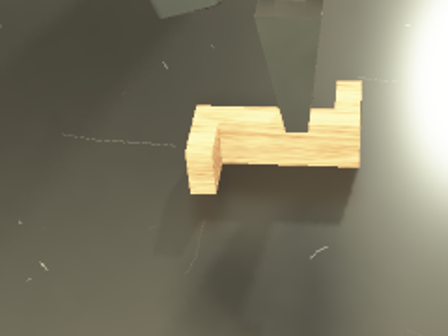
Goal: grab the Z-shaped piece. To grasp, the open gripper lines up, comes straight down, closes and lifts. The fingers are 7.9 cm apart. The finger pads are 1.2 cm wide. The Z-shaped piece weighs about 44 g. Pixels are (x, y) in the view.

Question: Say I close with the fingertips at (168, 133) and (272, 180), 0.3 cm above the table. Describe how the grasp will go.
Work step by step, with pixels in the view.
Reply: Way in: clear.
The fingers overlap it by 2.9 cm from their tips.
Width at the pads: 3.4 cm
Once gripped, the pads press on it about 20° from head-on.
Weight: about 44 g
Center of mass: (277, 136), 3.8 cm horizontally from the middle of where it's gripped
The pads can hold that.
Answer: It's held firmly, and lifts cleanly.
